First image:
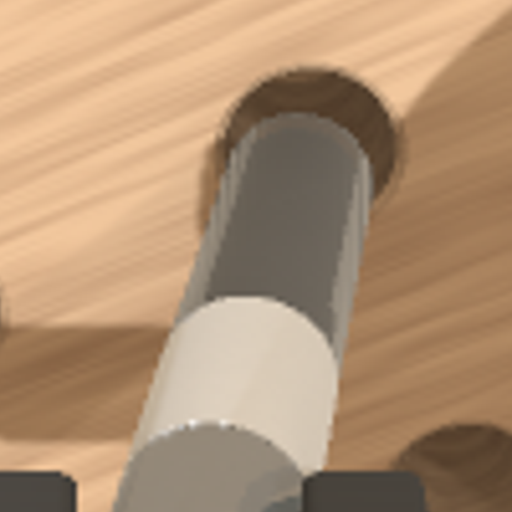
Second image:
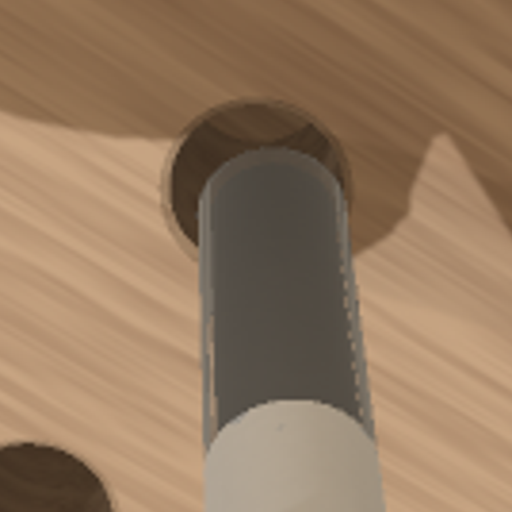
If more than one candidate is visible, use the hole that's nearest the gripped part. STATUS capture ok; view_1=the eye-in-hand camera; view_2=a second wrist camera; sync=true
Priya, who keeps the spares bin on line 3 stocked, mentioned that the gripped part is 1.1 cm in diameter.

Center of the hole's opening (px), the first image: (310, 154)
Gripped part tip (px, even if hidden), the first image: (300, 178)
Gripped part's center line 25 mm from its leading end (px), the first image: (265, 315)
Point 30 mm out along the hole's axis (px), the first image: (335, 337)
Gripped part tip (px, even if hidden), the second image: (271, 208)
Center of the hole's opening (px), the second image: (256, 191)
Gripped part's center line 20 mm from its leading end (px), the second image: (282, 351)
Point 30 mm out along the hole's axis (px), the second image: (252, 352)
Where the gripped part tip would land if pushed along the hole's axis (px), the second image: (271, 195)
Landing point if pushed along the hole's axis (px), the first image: (298, 163)
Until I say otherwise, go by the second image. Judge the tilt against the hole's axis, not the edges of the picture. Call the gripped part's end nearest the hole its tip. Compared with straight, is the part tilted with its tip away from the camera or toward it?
It's tilted with its tip toward the camera.
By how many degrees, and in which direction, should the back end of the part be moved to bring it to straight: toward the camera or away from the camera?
8°, toward the camera
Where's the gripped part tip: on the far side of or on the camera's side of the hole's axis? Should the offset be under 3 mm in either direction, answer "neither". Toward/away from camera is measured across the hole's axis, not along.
neither
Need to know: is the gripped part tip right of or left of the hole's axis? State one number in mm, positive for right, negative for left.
1.2
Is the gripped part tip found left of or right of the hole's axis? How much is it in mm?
1.2 mm right
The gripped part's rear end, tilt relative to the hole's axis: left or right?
Right
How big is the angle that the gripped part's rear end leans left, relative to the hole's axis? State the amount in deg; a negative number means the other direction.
-2
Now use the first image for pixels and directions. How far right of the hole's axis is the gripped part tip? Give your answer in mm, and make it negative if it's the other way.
-1.0
